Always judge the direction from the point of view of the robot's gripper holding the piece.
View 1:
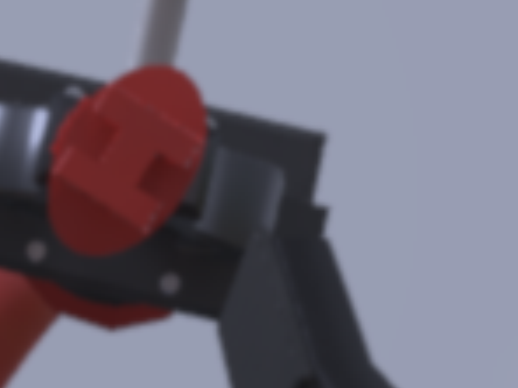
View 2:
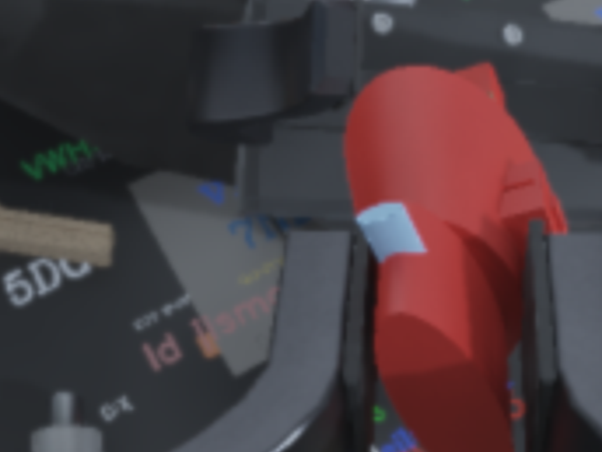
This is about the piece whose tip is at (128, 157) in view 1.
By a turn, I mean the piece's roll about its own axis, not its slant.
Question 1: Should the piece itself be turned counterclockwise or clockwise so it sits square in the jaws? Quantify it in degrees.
Clockwise, 20°
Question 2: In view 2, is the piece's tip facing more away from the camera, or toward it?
Away
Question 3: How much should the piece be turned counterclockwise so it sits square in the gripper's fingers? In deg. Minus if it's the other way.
-20
